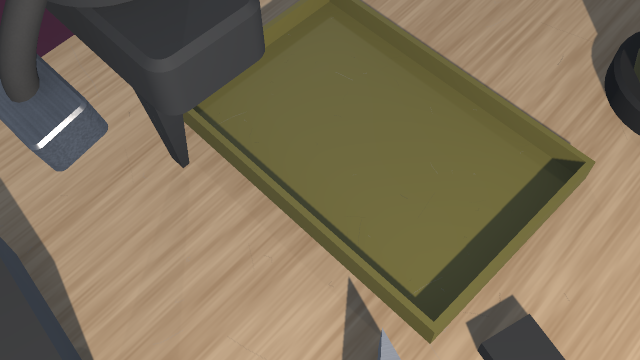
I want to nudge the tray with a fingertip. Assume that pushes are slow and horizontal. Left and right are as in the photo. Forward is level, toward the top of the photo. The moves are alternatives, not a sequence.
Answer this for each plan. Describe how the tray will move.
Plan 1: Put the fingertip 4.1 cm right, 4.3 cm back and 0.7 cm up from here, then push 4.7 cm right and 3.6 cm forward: It slides along with almost no turn.
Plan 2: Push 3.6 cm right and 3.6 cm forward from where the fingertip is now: It slides, and turns clockwise by about 10° (seen from above).
